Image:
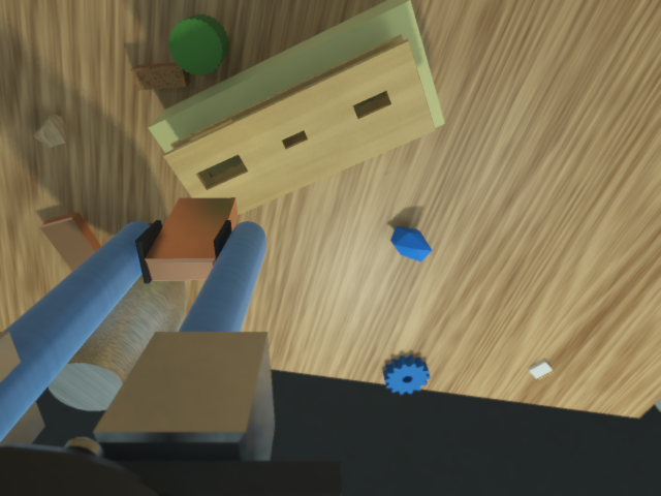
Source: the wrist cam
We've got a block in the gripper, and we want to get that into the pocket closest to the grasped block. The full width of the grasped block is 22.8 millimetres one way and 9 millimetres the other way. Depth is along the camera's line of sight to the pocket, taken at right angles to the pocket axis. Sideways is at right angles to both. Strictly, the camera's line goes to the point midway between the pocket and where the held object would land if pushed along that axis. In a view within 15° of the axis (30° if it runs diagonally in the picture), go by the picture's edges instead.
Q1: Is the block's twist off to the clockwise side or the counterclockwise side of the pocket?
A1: clockwise
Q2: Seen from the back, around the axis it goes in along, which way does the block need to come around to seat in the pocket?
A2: Counterclockwise
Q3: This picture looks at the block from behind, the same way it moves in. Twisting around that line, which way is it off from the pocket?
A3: Clockwise.
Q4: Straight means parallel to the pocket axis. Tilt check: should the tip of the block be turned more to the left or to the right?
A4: left
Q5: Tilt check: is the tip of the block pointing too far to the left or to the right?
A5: right
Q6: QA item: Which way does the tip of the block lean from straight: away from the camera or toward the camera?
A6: The tip leans 1.7° toward the camera.
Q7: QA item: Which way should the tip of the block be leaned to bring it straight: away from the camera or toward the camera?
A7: The tip should be leaned 1.7° away from the camera.
